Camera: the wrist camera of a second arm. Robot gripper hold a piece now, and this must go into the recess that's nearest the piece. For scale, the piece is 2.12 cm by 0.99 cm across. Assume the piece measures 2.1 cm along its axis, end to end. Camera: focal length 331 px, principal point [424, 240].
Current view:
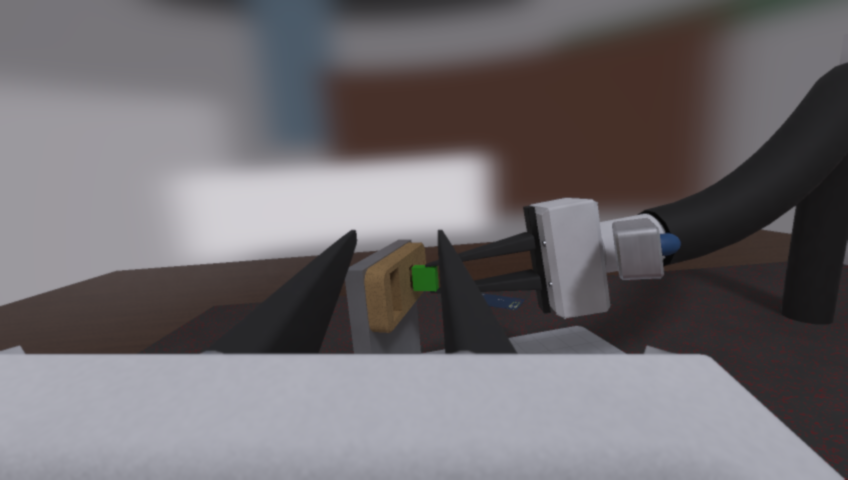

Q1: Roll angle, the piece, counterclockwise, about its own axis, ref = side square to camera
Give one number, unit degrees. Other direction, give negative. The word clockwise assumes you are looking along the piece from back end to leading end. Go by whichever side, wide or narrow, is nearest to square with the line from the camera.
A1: 18
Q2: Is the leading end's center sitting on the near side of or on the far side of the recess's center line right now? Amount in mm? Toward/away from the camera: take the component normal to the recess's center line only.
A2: Unclear from this view: probably between 6.0 mm to the near side and 7.0 mm to the far side. A closer look or another angle would help.
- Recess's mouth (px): [411, 277]
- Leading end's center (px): [414, 277]
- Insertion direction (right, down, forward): [-0.96, 0.02, 0.28]
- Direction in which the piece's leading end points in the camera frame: [-0.96, 0.02, 0.28]
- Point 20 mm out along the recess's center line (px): [433, 278]
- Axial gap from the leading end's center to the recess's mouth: 2.1 mm
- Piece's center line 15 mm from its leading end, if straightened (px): [430, 277]
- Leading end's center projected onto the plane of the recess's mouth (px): [412, 277]
